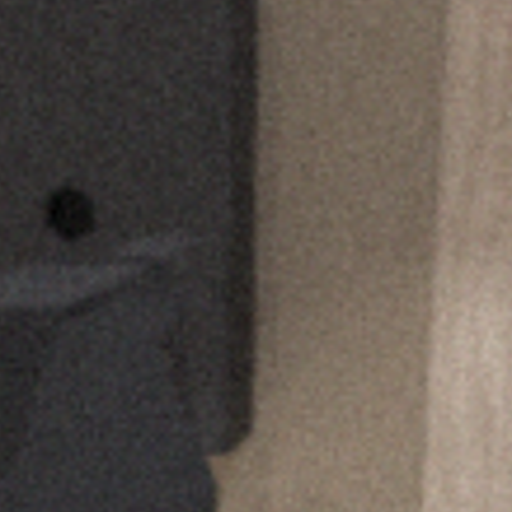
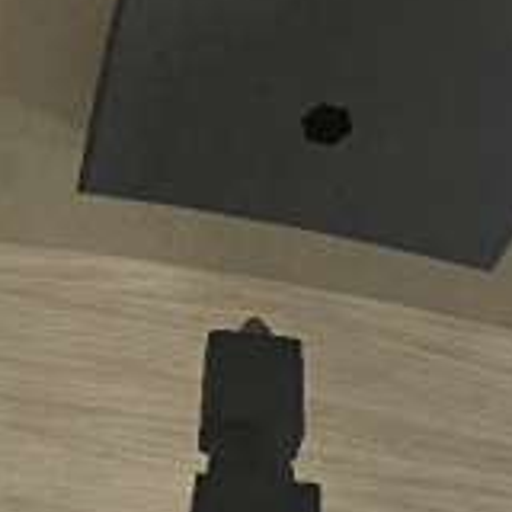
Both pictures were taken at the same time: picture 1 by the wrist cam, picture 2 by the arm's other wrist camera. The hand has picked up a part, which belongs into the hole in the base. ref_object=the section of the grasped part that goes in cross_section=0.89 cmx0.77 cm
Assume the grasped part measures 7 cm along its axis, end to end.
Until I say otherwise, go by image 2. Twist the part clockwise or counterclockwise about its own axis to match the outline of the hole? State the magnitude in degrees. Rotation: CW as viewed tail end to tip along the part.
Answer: Clockwise, 6°
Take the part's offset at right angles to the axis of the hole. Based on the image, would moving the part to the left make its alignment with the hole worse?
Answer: Yes
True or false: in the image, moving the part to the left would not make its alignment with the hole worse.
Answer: False
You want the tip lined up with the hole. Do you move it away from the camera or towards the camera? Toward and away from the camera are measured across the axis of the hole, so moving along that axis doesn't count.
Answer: Towards
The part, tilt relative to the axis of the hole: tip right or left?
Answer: Right
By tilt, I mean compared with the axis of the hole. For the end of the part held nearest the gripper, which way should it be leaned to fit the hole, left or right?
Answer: right
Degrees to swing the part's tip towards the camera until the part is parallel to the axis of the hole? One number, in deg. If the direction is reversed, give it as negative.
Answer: 1
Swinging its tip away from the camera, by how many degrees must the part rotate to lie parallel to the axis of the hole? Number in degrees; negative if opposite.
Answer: -1
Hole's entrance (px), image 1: (69, 213)
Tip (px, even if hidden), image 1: (190, 283)
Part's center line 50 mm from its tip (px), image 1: (71, 355)
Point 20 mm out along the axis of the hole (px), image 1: (23, 222)
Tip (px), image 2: (253, 322)
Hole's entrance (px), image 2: (327, 125)
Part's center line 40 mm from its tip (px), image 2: (250, 504)
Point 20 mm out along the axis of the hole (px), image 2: (336, 187)
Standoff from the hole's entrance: 26.8 mm
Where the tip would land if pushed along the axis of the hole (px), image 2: (249, 230)
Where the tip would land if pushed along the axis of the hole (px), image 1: (232, 264)
